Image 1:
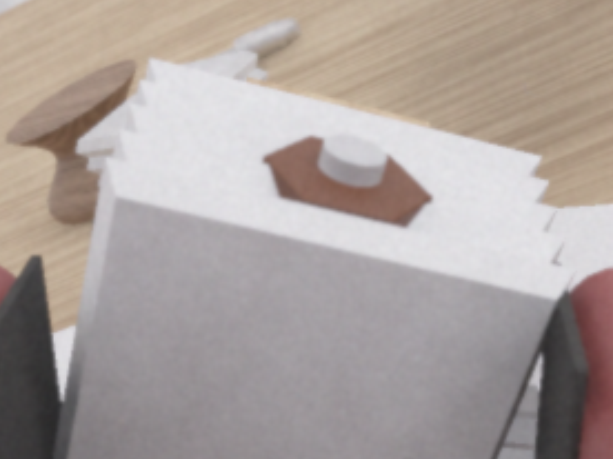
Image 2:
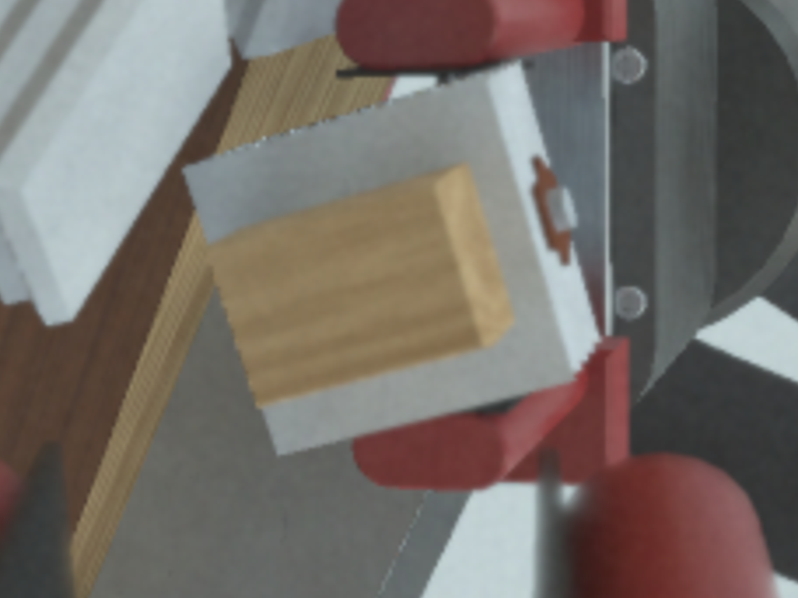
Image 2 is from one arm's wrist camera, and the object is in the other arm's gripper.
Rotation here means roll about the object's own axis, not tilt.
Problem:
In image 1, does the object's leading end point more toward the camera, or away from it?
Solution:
Away
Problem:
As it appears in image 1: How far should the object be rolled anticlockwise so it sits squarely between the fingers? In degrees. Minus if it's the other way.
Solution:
15
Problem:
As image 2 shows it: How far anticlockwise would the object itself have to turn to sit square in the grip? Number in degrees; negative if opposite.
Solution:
-15
